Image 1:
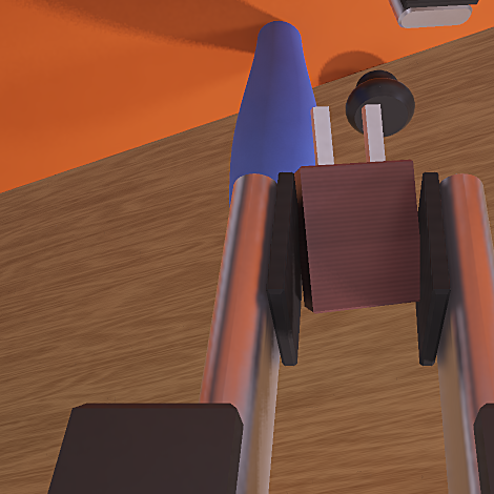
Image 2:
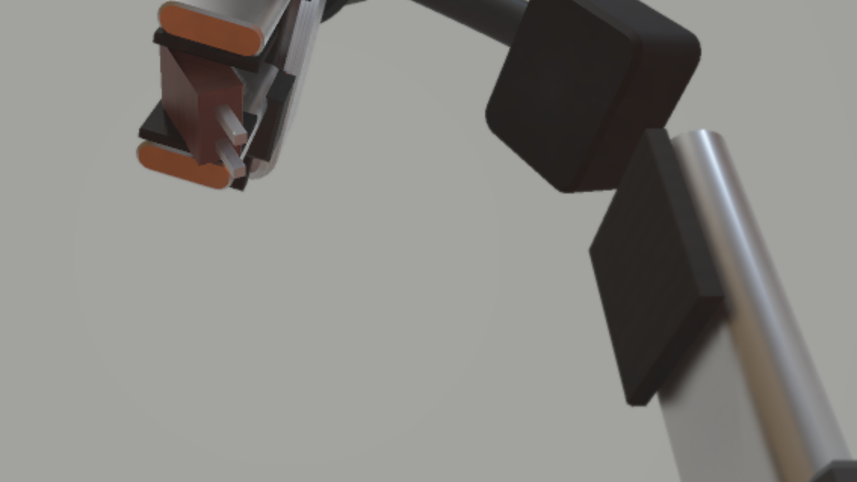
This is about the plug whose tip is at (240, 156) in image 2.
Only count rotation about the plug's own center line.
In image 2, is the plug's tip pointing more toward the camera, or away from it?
Toward
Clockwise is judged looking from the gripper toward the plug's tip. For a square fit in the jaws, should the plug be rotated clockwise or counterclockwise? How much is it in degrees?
Counterclockwise, 13°
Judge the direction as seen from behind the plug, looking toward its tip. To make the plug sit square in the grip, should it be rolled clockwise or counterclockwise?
Counterclockwise
